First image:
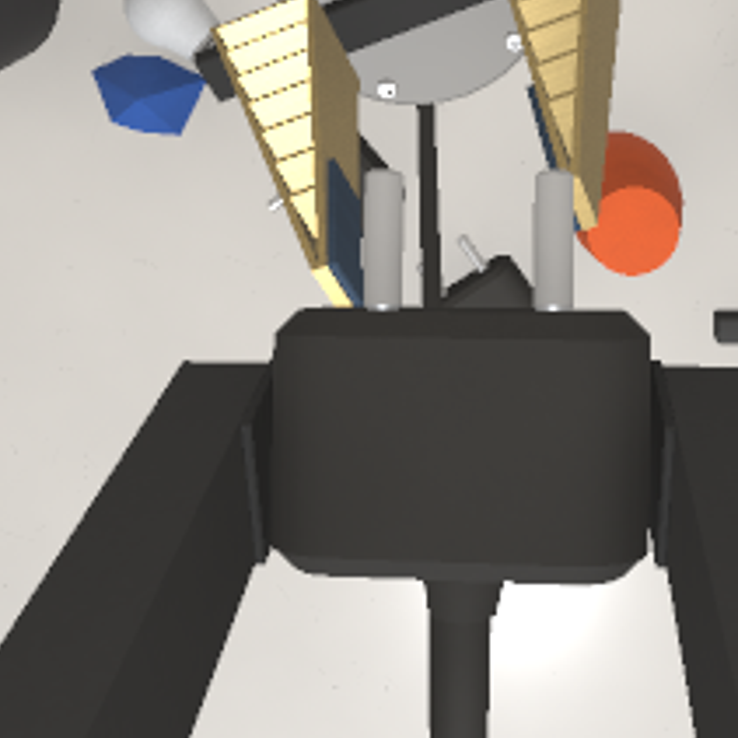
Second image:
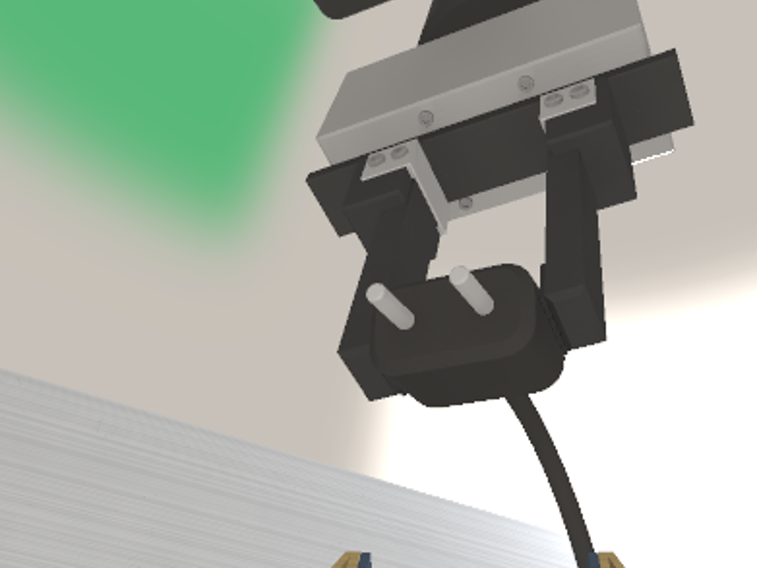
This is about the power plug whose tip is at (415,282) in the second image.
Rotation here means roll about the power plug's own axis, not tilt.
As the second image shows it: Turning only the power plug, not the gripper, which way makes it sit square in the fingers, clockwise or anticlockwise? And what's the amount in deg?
5° anticlockwise
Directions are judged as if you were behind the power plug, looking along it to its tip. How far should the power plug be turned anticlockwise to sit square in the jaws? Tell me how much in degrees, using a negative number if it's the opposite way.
-5
